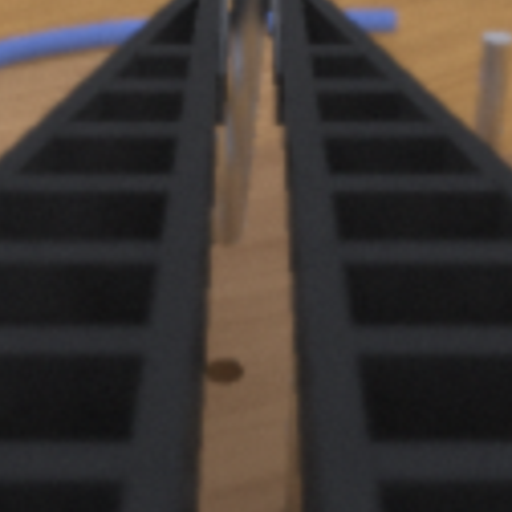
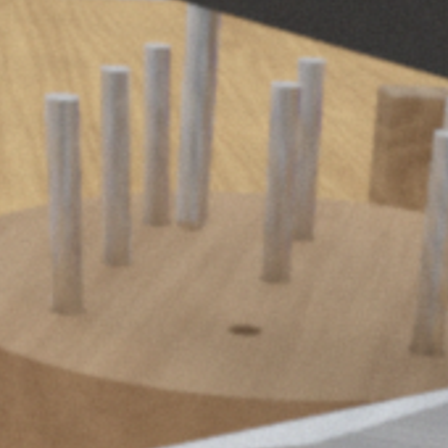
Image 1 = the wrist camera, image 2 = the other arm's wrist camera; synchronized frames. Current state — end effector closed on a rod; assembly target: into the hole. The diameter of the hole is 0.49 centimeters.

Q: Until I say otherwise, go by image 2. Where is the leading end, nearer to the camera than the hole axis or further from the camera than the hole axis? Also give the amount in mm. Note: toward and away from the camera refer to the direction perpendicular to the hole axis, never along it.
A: 4.8 mm further
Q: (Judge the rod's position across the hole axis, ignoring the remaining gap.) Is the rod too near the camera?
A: No
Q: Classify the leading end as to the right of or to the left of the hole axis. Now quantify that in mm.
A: 8.3 mm left
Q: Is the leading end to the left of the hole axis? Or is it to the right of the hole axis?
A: Left
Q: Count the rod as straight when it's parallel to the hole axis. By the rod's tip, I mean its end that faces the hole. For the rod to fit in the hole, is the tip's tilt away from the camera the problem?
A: No
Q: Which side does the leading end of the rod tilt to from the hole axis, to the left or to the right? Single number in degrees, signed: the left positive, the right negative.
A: 3
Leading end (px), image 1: (224, 245)
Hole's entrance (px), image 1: (223, 370)
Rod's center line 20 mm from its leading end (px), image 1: (239, 107)
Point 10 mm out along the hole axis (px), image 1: (225, 303)
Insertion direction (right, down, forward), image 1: [-0.03, 0.94, 0.35]
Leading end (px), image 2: (190, 231)
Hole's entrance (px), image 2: (244, 329)
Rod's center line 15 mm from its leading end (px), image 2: (197, 119)
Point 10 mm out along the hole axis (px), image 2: (247, 260)
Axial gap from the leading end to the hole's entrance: 12.3 mm
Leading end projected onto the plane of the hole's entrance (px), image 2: (188, 316)
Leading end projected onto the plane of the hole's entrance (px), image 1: (223, 324)
